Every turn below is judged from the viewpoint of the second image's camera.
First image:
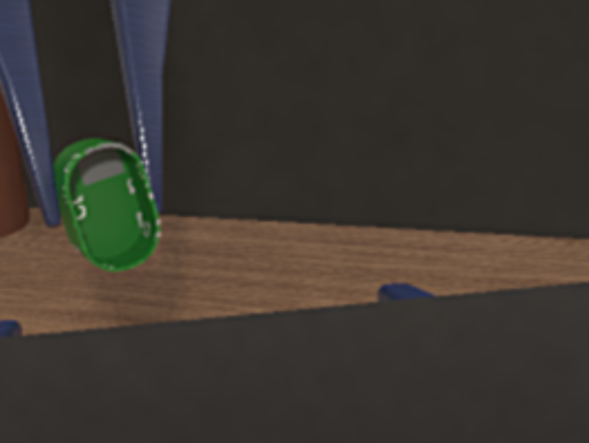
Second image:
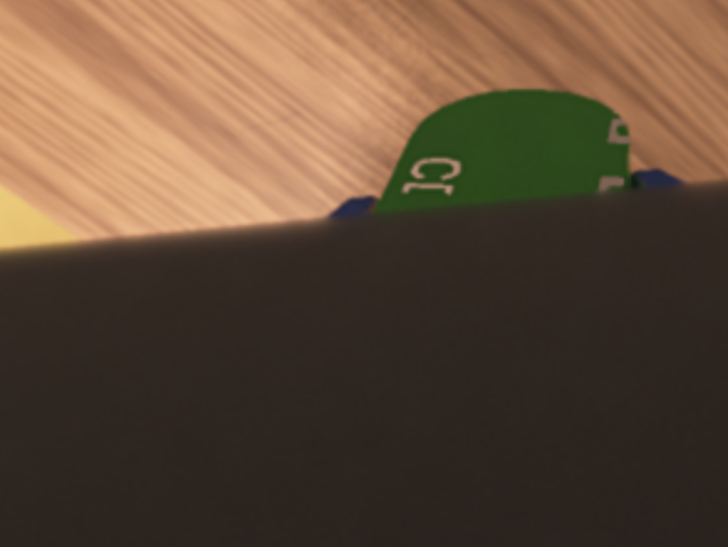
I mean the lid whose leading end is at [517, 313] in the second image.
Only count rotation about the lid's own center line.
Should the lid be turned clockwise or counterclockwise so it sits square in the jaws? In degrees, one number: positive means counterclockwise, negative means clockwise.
14

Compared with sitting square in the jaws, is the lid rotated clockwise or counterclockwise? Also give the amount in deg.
clockwise, 14°
